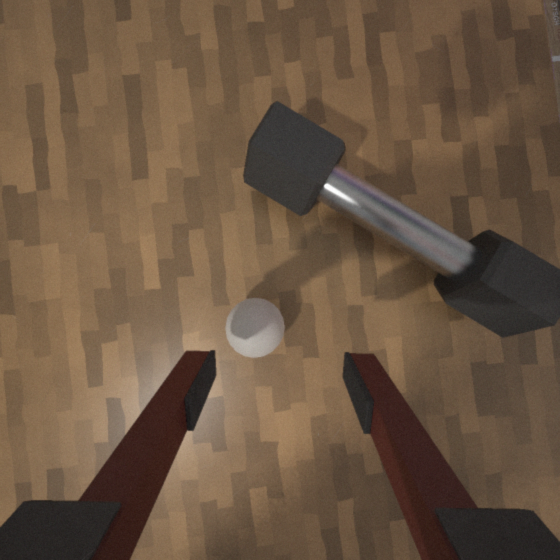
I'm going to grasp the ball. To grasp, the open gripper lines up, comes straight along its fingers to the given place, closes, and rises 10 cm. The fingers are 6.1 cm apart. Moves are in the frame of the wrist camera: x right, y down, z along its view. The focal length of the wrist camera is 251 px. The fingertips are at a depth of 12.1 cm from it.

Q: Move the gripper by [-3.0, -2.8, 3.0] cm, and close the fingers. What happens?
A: A finger catches its edge, and pushes it aside.

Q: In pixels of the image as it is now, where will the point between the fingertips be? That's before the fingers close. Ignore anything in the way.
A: [228, 300]

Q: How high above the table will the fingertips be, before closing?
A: 3.1 cm
